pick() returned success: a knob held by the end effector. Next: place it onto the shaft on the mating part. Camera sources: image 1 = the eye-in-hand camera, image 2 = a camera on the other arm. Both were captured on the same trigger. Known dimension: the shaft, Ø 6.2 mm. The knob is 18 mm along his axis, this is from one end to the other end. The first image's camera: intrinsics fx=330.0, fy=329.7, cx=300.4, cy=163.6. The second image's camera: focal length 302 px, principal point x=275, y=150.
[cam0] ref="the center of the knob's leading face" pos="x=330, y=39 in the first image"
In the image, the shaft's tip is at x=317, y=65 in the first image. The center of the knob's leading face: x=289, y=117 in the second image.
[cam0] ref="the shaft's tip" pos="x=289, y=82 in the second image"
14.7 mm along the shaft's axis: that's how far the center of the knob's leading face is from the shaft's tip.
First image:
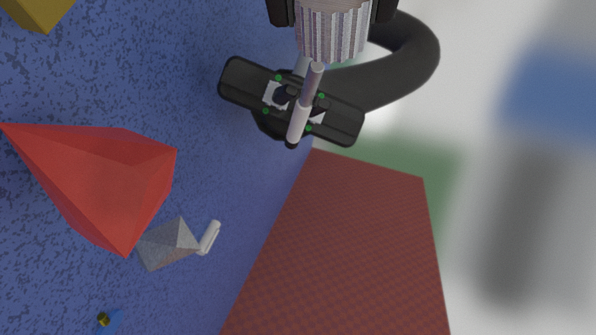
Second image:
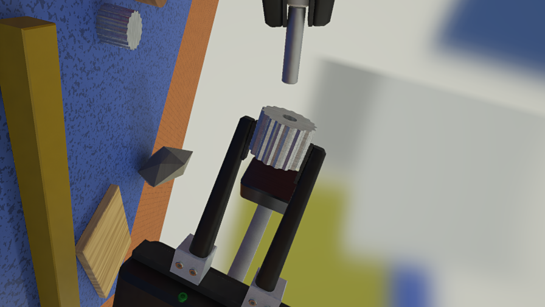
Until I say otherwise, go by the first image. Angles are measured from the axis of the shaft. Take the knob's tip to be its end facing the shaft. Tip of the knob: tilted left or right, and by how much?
Right by 15°
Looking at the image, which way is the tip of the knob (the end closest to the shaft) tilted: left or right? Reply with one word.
right
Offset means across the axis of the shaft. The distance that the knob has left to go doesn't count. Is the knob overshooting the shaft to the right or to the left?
right
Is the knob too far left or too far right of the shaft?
right
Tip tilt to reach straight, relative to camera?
6° away from the camera.
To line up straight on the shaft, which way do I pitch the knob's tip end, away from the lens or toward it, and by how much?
Away from the lens, 6°
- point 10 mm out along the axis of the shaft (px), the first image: x=323, y=47
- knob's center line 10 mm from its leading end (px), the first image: x=331, y=12
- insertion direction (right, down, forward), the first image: [-0.16, 0.35, 0.92]
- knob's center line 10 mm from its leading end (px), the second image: x=281, y=139
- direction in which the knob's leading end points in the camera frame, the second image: [0.33, -0.86, -0.39]
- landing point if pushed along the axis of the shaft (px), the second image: x=293, y=83
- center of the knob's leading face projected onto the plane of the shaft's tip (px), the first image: x=321, y=65
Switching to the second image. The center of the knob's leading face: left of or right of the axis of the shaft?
right
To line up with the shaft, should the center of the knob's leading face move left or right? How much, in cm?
0.16 cm left
